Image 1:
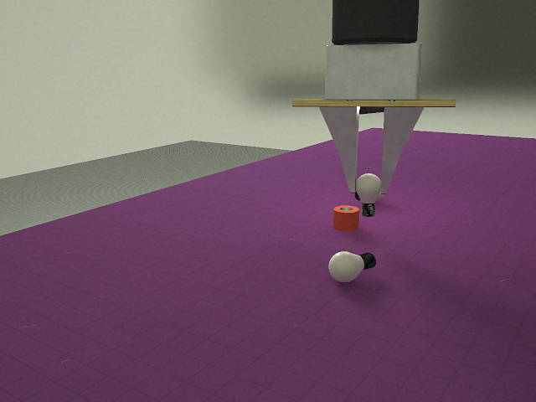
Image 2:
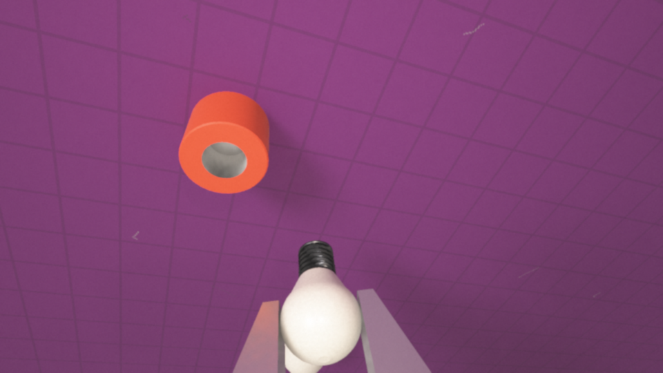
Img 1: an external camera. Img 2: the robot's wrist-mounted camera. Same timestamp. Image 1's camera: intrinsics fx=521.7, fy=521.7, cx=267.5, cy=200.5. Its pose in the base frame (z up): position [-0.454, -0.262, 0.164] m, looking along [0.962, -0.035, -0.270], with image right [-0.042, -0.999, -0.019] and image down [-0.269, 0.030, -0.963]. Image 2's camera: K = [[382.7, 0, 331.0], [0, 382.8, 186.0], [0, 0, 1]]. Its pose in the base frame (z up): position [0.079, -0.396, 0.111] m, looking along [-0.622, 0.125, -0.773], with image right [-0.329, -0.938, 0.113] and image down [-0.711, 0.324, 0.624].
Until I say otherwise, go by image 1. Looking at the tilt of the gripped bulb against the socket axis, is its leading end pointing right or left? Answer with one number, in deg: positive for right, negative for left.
1
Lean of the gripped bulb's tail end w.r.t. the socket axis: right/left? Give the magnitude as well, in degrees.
1 deg left
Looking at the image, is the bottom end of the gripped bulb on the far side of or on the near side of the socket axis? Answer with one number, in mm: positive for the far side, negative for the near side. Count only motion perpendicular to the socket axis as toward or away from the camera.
-37.6
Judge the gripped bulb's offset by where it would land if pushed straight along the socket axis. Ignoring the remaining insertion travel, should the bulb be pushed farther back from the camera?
Yes.
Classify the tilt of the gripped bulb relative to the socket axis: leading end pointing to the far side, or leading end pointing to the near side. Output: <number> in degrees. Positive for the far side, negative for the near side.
-1
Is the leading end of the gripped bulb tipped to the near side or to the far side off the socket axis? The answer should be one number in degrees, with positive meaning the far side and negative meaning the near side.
-1
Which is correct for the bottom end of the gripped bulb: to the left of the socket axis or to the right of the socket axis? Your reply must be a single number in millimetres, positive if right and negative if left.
20.1
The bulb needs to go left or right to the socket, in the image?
Left
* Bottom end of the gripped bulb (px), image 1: (368, 215)
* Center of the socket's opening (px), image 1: (346, 209)
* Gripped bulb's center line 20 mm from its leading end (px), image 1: (368, 193)
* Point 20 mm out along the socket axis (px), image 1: (346, 188)
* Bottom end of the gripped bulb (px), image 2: (315, 251)
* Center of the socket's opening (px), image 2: (224, 160)
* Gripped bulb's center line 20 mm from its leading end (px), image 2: (319, 302)
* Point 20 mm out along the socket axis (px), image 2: (216, 207)
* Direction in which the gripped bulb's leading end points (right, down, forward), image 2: [-0.09, -0.61, 0.79]
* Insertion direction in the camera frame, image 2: [-0.11, -0.62, 0.77]
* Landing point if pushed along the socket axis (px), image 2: (314, 238)
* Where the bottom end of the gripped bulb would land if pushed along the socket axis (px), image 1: (368, 221)
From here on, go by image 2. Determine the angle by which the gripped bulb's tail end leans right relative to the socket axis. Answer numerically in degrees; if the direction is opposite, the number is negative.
-1
